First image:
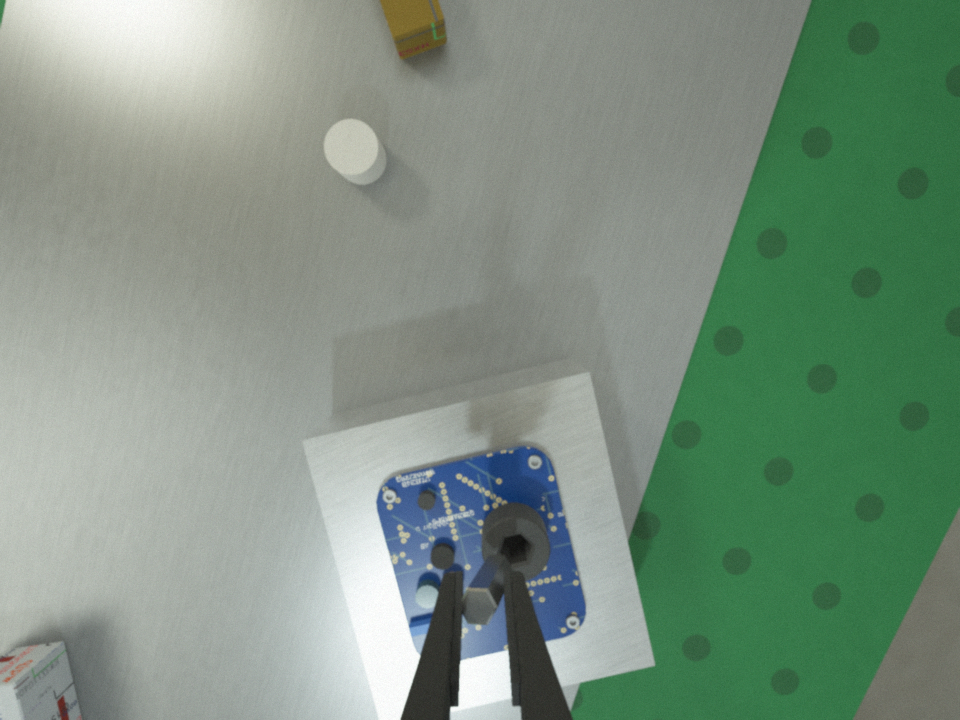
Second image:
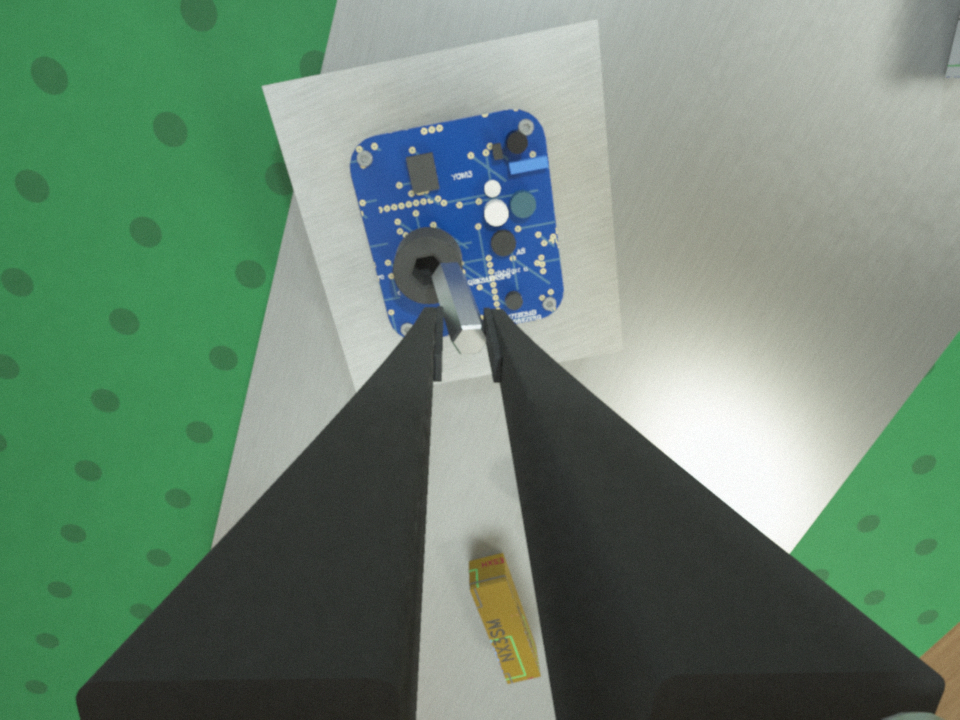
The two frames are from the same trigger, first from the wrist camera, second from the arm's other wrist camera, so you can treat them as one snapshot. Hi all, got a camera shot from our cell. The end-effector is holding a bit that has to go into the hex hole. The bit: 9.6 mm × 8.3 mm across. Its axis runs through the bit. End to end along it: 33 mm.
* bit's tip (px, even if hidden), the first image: [497, 569]
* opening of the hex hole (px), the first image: [516, 550]
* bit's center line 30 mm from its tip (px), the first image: [479, 603]
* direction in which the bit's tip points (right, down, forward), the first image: [0.18, 0.08, 0.98]
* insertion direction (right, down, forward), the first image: [0.00, -0.11, 0.99]
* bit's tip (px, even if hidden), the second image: [448, 274]
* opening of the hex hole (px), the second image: [427, 271]
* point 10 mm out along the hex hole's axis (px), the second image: [426, 282]
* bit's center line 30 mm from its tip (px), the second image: [468, 335]
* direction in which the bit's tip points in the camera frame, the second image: [-0.21, -0.59, 0.78]
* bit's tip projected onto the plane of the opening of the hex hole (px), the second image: [448, 266]
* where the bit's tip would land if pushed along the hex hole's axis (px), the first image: [496, 556]

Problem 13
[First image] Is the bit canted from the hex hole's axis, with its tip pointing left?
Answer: no

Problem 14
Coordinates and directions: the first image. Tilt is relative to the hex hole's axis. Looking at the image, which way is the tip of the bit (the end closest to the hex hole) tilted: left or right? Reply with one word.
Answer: right

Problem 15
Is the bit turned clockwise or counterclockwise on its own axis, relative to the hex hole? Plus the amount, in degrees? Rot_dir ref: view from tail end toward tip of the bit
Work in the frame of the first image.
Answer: clockwise, 13°

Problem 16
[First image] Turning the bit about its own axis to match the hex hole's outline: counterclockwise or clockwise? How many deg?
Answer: counterclockwise, 13°

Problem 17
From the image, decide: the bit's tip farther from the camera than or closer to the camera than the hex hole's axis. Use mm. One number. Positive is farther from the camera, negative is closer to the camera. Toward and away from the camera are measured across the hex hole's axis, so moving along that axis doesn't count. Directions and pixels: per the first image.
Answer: +1

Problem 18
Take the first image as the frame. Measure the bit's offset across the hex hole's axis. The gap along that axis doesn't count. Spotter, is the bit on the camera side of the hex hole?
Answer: No

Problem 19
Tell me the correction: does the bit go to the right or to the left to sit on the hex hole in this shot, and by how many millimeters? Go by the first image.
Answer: To the right, 6 millimeters

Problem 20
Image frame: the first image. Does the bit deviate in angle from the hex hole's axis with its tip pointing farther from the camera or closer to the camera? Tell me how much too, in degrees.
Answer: farther, 12°
